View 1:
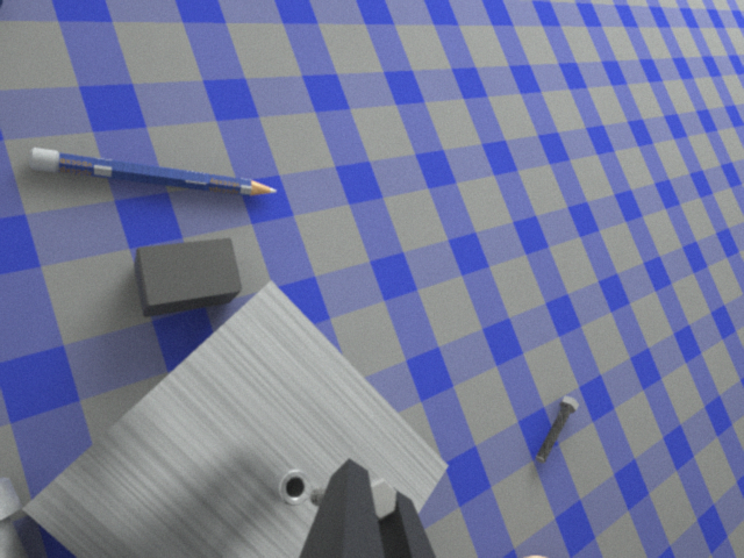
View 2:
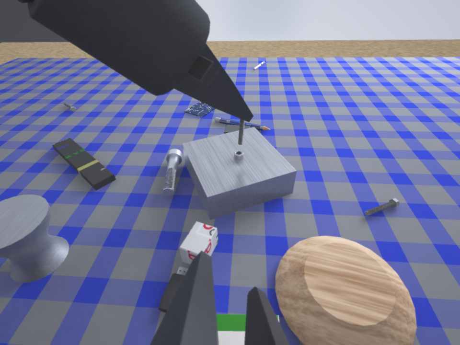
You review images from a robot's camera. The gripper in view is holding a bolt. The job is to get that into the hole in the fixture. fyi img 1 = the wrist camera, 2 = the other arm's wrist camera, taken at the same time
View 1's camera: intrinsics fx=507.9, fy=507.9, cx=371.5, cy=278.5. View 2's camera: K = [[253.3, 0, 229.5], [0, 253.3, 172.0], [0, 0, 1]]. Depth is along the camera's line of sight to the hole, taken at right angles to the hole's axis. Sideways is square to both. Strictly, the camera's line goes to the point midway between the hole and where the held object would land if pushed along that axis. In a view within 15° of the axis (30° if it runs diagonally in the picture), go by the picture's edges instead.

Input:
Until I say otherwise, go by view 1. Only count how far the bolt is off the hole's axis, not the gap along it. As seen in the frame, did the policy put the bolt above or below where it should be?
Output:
Below
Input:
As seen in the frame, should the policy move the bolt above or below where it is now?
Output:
Above
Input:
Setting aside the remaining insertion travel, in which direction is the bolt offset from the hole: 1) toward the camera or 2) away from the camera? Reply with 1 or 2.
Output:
2
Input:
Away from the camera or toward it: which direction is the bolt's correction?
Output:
Toward the camera.
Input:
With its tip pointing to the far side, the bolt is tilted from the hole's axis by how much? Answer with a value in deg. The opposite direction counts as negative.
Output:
-1
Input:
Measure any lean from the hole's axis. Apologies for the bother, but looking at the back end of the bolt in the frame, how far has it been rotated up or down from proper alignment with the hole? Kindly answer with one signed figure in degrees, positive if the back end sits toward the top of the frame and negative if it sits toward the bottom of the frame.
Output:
+5°
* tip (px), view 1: (317, 496)
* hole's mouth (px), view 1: (295, 487)
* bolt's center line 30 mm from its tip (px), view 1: (366, 498)
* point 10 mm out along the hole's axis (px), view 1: (306, 491)
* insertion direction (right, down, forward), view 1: [-0.45, 0.26, 0.86]
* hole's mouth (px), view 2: (238, 152)
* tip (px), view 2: (240, 143)
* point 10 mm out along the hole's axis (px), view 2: (238, 144)
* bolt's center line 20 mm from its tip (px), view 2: (241, 125)
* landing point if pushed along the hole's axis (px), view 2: (240, 154)
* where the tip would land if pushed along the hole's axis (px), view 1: (302, 492)
